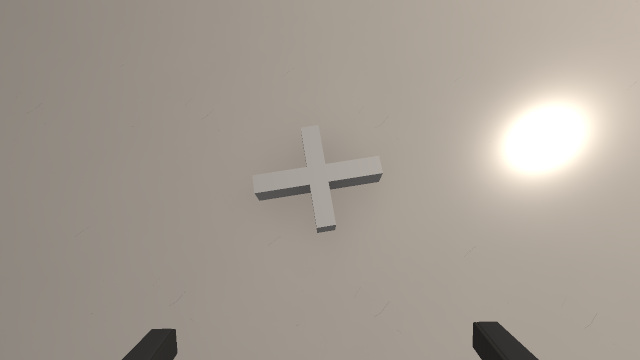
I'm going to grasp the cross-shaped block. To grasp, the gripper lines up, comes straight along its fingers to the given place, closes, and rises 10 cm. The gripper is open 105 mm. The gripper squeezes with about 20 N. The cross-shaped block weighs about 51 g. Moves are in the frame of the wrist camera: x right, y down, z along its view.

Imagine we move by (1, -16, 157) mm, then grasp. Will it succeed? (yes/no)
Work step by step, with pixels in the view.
Open fingertips: (255, 232) and (390, 229)
Their height above the table: 7 mm
Way in: clear.
The fingers overlap it by 11 mm from their tips.
Width at the pads: 14 mm
Once gripped, the pads press on it head-on.
Weight: about 51 g
Center of mass: (317, 178)
The pads can hold that.
Answer: yes
